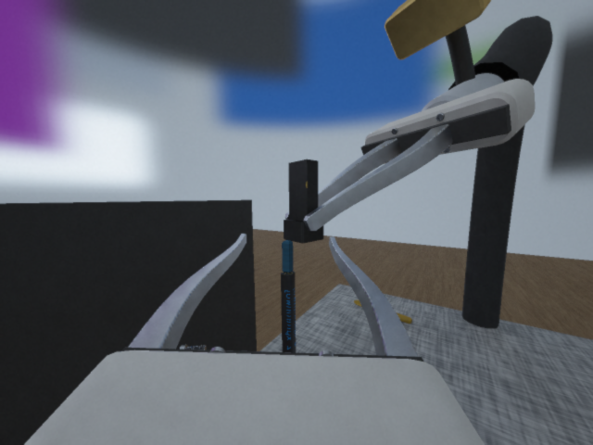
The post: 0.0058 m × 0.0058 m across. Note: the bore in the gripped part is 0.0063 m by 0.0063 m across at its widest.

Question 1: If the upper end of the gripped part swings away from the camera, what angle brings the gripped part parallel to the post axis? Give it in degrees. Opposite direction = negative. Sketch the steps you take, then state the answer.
If it were straight, the gripped part would be seen about 79° from end-on
It's seen about 79° from end-on
Its upper end leans 79 - 79 = 0°
Final answer: 0
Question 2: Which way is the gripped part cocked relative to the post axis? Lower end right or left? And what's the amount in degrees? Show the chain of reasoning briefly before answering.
Lower end at (303, 239)
30 mm back along its center line: (303, 183)
If it were straight, that would be at (303, 183)
The difference has a component of 0.0 px right
At about 1.87 px/mm, that's 0.0 / 1.87 = 0.0 mm
Its upper end leans asin(0.0 / 30) = 0° that way
Final answer: 0°
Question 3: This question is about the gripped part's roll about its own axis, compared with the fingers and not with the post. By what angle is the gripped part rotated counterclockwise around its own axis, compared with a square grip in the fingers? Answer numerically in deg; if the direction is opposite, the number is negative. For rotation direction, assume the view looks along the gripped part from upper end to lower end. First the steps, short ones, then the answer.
Across its lower end, its midline runs from (292, 241) to (314, 237)
Square in the fingers, that would run from (290, 240) to (315, 237)
So it's rolled about 11° counterclockwise
Final answer: 11
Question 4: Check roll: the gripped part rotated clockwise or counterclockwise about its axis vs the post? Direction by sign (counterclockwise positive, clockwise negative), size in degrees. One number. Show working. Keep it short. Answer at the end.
Across its lower end, its midline runs from (292, 241) to (314, 237)
Matched to the post, that would run from (297, 242) to (309, 236)
So it's rolled about 24° clockwise
Final answer: -24
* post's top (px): (287, 240)
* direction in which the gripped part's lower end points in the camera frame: [0.01, 0.99, 0.11]
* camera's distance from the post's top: 14.1 cm
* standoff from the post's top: 4.9 mm
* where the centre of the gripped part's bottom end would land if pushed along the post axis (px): (303, 248)
